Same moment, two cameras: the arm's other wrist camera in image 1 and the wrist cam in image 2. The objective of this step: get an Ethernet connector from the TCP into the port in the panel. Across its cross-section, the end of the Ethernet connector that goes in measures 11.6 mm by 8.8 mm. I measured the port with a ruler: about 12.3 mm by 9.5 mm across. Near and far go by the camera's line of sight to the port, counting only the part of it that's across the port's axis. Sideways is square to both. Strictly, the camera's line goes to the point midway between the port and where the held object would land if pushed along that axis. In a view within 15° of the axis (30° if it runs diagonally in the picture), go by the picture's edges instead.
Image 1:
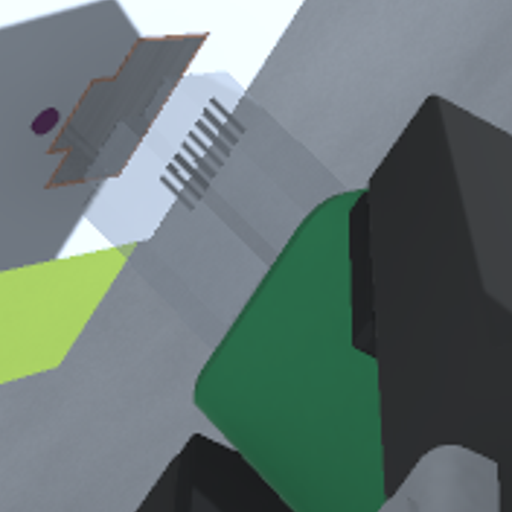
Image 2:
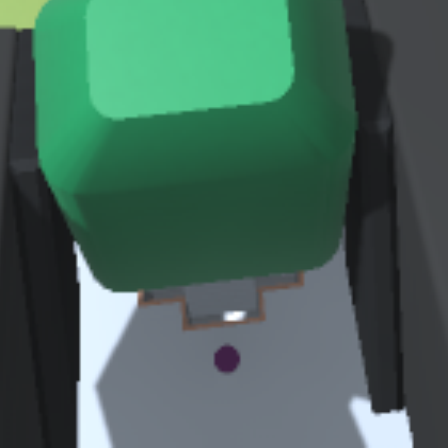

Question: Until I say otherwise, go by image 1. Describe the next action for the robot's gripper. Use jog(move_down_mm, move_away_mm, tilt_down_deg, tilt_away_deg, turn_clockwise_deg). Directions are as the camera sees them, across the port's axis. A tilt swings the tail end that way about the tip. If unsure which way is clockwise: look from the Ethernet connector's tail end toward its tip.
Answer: jog(-0.2, 0.2, 0, 0, 0)
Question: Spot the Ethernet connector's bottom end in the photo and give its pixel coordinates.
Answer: (152, 138)
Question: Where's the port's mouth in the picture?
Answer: (128, 109)
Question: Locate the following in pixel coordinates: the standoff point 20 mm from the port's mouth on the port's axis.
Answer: (322, 303)
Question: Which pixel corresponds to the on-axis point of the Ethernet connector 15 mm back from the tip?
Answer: (297, 285)
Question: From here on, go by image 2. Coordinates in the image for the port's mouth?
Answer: (217, 244)
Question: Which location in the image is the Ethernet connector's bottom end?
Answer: (217, 239)
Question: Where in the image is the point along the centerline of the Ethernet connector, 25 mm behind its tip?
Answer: (206, 162)
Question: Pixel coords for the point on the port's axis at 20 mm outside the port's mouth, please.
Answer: (206, 186)
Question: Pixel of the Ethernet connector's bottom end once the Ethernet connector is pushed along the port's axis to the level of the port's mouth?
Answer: (219, 247)
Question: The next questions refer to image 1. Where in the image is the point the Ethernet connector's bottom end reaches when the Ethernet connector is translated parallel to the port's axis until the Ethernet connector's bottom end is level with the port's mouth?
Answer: (124, 110)
